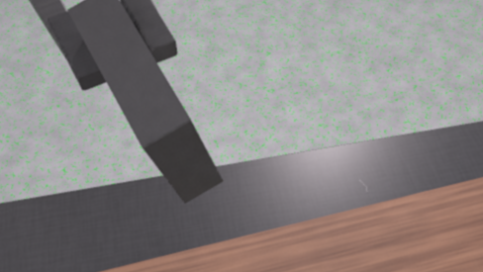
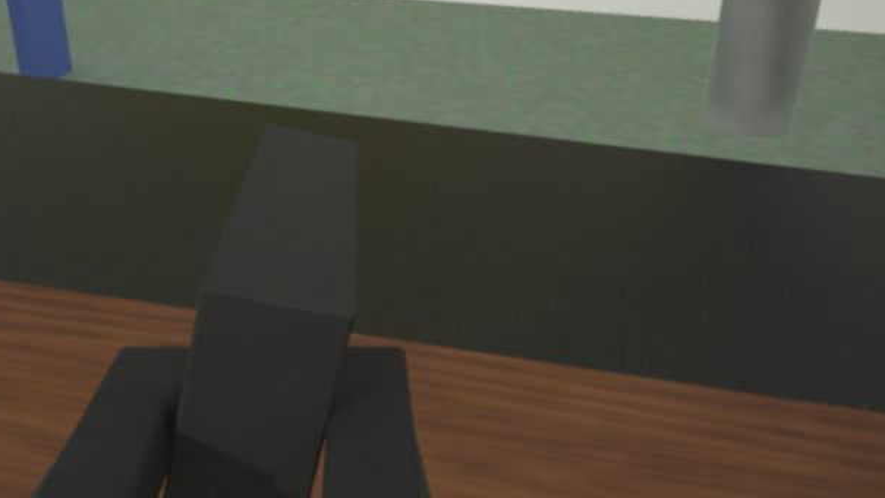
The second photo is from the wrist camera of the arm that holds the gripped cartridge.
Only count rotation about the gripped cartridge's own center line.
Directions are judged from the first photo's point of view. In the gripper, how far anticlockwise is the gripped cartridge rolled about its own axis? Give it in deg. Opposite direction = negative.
12
